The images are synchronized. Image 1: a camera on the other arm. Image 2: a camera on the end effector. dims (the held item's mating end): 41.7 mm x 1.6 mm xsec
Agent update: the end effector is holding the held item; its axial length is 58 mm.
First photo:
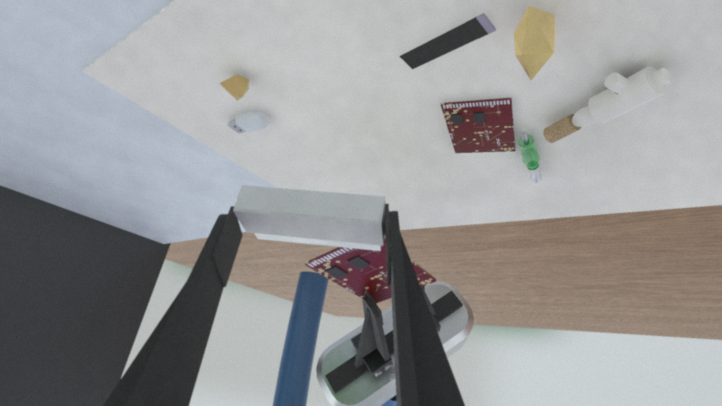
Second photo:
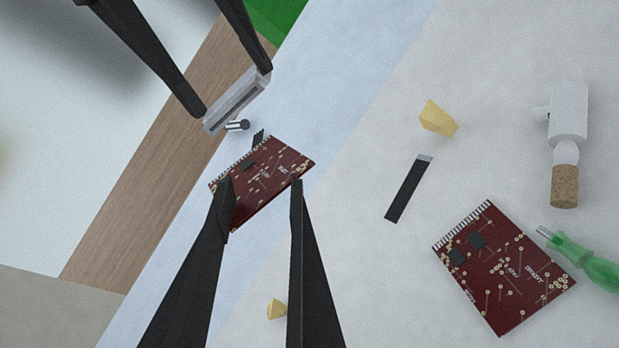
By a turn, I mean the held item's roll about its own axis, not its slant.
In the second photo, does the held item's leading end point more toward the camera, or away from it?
Away
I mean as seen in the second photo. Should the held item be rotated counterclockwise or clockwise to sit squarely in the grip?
Clockwise
